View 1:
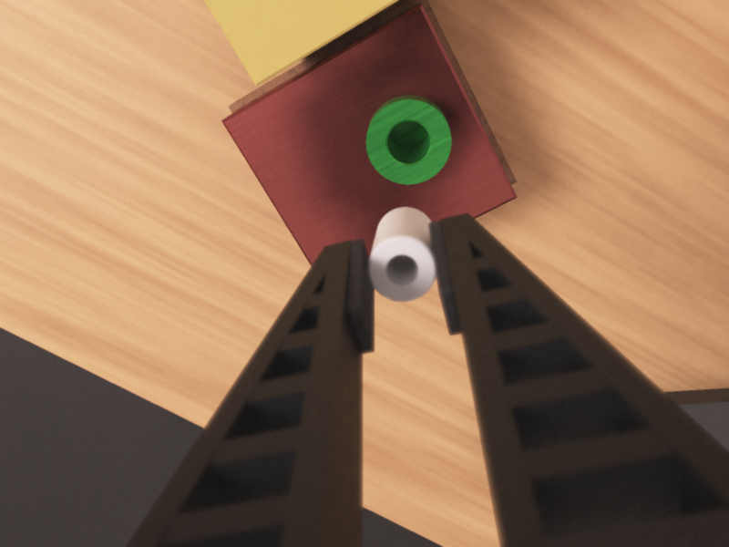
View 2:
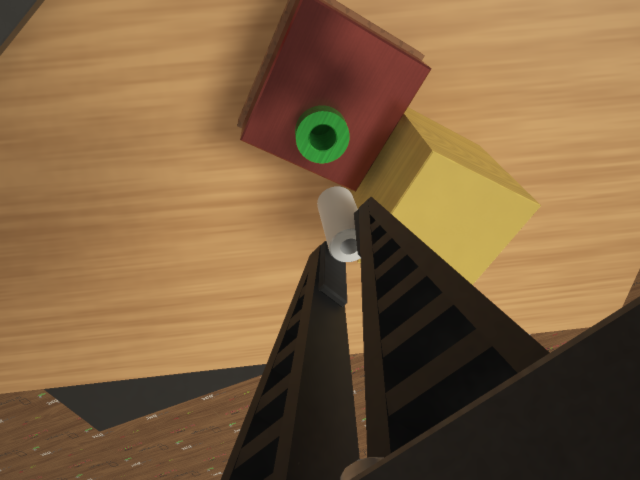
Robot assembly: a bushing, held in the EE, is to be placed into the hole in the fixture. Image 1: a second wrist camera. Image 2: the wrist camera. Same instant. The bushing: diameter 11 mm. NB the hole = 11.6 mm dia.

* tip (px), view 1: (405, 235)
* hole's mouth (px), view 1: (408, 142)
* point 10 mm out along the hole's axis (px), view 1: (408, 150)
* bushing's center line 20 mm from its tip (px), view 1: (402, 266)
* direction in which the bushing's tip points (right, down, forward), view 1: [0.08, -0.30, 0.95]
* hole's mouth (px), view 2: (322, 138)
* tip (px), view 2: (335, 202)
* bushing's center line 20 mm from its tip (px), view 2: (348, 242)
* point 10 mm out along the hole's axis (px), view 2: (324, 147)
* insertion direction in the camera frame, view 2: [-0.10, -0.57, 0.82]
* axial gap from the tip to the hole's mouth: 64.6 mm
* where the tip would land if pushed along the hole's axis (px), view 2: (318, 128)
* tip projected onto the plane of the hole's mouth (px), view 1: (405, 159)
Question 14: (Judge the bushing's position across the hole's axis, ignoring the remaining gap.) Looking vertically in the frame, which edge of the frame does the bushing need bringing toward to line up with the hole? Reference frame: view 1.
The top edge
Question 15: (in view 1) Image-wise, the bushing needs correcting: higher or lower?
Higher
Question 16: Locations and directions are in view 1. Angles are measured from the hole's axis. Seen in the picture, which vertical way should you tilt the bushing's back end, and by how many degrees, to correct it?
Down, 4°
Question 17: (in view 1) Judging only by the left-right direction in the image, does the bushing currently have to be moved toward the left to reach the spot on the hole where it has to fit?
No
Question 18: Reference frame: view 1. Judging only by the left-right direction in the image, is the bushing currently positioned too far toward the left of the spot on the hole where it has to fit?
Yes
